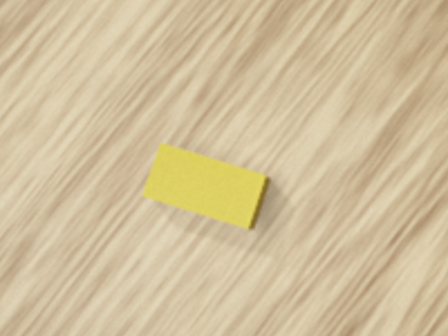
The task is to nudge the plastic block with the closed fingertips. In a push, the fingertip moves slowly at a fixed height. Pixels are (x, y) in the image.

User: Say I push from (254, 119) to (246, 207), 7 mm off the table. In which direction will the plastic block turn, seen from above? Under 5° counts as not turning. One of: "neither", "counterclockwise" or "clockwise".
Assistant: clockwise
